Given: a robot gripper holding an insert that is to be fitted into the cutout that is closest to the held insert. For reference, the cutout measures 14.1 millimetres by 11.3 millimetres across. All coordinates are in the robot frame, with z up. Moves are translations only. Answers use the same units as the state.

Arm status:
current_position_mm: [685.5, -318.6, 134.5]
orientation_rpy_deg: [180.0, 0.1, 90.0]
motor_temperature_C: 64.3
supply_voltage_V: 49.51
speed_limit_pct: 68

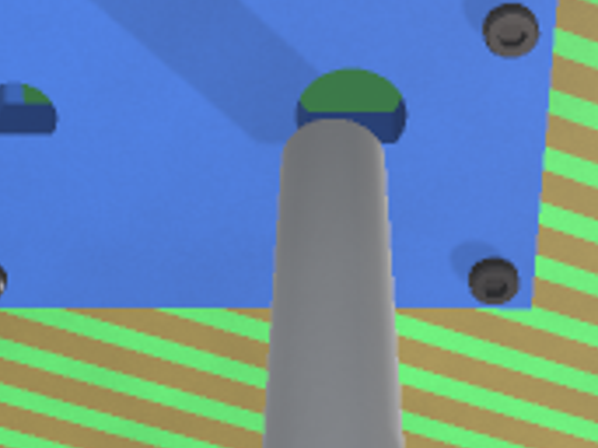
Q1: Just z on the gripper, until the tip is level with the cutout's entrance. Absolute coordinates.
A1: [685.5, -318.6, 131.7]
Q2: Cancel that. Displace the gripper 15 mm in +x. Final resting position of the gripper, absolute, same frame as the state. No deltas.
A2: [700.5, -318.6, 134.5]
